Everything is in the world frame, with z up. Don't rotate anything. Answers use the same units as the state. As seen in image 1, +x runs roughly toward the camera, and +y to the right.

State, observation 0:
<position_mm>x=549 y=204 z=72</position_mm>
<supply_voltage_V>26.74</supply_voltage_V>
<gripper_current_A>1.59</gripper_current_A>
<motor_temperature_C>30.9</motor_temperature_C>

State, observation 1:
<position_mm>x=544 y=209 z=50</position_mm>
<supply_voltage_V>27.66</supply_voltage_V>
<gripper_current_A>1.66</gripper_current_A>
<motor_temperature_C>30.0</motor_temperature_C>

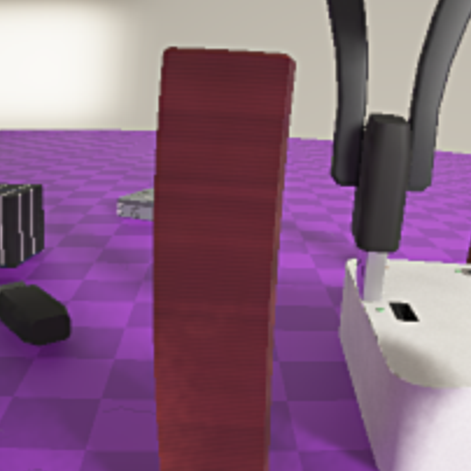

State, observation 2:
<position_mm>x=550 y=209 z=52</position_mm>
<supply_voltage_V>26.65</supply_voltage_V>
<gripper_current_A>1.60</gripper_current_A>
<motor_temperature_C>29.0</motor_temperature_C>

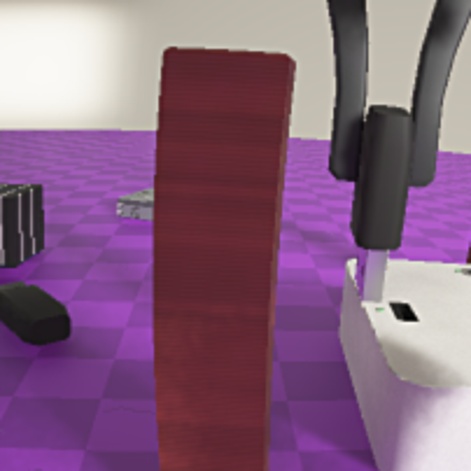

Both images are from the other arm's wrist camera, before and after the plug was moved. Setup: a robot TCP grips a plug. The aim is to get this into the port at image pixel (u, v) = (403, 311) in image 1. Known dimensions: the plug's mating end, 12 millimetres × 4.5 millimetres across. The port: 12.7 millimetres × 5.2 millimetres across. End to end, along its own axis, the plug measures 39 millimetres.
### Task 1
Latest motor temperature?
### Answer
29.0 C

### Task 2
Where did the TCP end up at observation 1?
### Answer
x=544 y=209 z=50

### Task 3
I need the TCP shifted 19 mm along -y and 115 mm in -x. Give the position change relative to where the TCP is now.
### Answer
x=-115 y=-19 z=0
